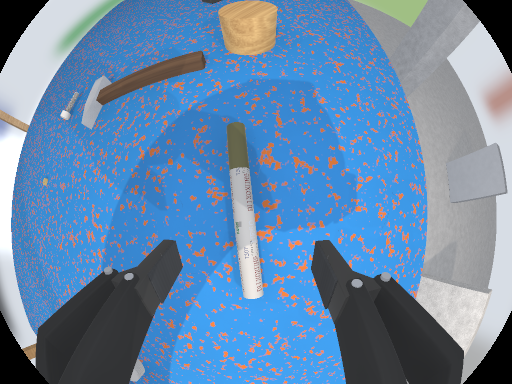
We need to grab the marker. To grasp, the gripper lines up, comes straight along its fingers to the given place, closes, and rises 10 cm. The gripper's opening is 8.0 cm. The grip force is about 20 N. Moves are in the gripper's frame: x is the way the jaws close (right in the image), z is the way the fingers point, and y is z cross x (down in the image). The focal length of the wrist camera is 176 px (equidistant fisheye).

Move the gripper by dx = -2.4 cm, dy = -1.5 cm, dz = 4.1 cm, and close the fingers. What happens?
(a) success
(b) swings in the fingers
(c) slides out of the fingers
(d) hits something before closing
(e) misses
a

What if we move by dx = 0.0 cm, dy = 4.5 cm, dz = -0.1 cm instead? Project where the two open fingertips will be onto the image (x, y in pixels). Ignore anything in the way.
(194, 301) and (303, 303)

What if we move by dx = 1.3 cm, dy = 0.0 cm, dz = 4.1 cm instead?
(214, 225) and (315, 223)

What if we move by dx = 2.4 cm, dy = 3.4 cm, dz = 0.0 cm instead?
(223, 294) and (336, 289)
